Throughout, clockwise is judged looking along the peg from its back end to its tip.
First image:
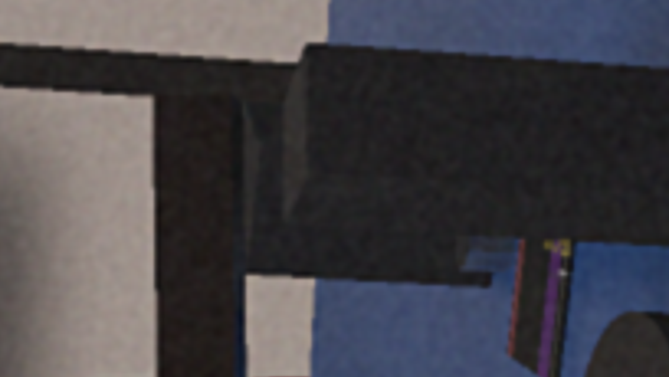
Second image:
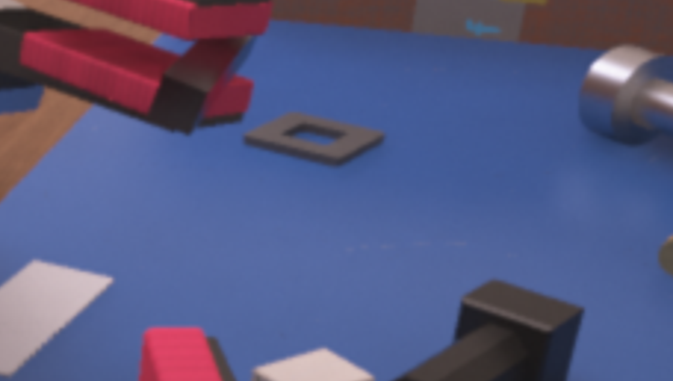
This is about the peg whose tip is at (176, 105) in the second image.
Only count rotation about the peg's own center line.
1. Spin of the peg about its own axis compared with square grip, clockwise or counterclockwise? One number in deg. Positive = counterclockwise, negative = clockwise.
+11
